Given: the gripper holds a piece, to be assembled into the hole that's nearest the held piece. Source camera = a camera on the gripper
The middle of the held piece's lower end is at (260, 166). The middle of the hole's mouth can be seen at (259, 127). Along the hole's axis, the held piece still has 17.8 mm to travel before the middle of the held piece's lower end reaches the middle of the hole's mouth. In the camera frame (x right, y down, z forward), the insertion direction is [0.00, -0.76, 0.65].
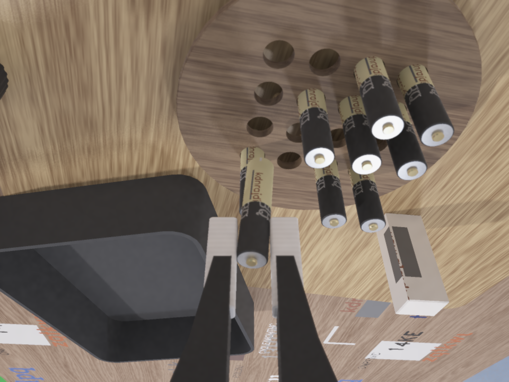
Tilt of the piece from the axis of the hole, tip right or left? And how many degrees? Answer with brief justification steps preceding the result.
Tip at (260, 166)
30 mm back along its center line: (255, 226)
If it were straight, that would be at (261, 229)
The difference has a component of 6.5 px left
At about 2.89 px/mm, that's 6.5 / 2.89 = 2.2 mm
Its rear end leans asin(2.2 / 30) = 4° that way, so its tip points right
So: 4° right
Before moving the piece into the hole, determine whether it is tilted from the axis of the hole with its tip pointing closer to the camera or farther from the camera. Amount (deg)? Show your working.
If it were straight, the piece would be seen about 46° from end-on
It's seen about 43° from end-on
Its rear end leans 46 - 43 = 3° closer to the camera, so its tip points farther from the camera
So: 3° farther
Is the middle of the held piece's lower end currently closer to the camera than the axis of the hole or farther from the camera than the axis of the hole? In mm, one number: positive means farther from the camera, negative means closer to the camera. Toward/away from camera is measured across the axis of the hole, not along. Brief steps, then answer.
Tip at (260, 166), hole at (259, 127)
Gap along the axis ≈ 17.8 mm
Pushed straight in, it lands at (260, 136)
Its miss has a component of 8.9 px farther from the camera
Scale that way ≈ 1.81 px/mm
Offset = 8.9 / 1.81 = 4.9 mm
So: +4.9
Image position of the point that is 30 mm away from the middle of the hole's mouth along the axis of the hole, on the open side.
(260, 181)
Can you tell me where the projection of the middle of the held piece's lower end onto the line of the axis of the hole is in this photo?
(260, 157)
